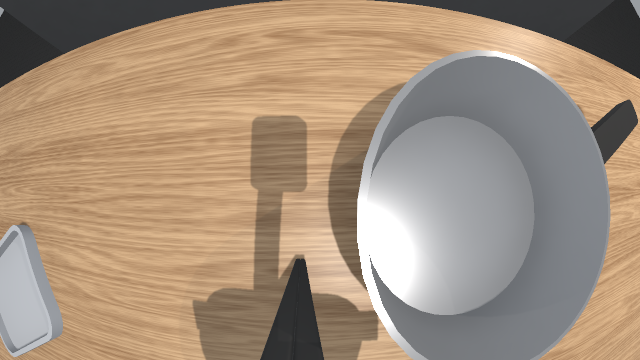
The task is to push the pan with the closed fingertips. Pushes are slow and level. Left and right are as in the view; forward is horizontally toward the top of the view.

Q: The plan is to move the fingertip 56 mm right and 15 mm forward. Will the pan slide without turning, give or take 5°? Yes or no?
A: Yes
